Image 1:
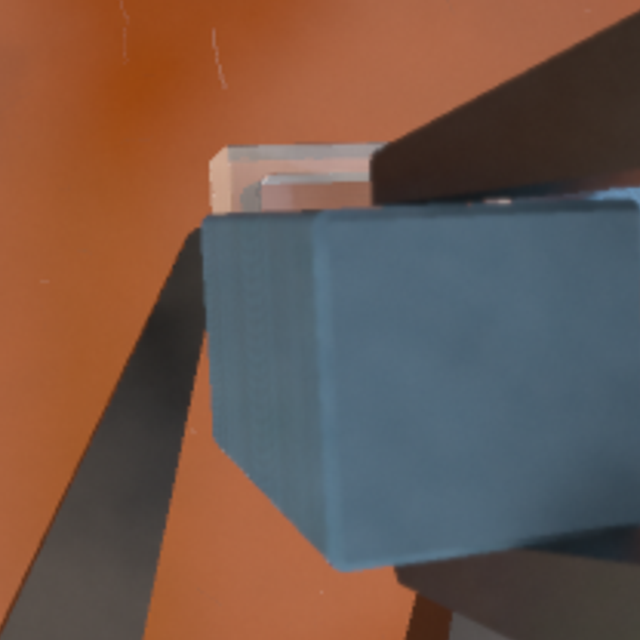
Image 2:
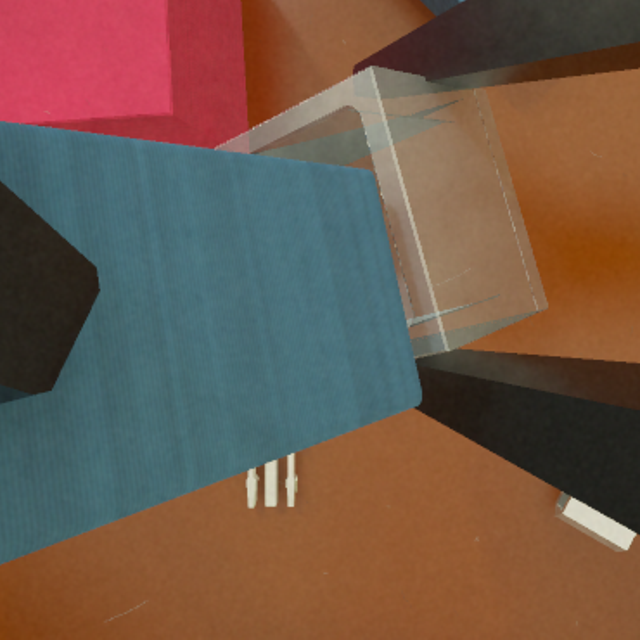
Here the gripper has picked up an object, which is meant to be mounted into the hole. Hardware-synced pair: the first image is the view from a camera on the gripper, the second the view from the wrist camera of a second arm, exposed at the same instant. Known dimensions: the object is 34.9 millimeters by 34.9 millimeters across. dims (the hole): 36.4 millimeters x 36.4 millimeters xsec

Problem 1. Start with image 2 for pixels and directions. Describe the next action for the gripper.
Tilt the object's tail end 5 degrees down in the image, pivoting on its tip. Move the object 10.5 mm up in the image and 6.2 mm farther from the camera. Then guide it straight in.
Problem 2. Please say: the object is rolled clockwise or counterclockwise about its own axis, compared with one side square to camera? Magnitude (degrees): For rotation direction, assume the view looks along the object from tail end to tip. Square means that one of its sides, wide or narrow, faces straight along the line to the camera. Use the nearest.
Counterclockwise, 6 degrees
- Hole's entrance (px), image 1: (380, 285)
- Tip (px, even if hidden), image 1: (320, 323)
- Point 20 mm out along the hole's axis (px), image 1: (409, 289)
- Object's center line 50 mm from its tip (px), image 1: (424, 357)
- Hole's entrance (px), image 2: (303, 243)
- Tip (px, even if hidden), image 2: (314, 306)
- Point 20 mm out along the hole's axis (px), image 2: (209, 255)
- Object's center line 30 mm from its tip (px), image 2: (146, 328)
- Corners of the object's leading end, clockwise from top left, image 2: (228, 234), (372, 176), (420, 396), (262, 423)
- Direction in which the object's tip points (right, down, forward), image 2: [0.55, 0.03, 0.83]
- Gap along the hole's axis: 6.6 mm
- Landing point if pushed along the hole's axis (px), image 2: (341, 299)
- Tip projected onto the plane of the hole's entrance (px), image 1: (313, 321)
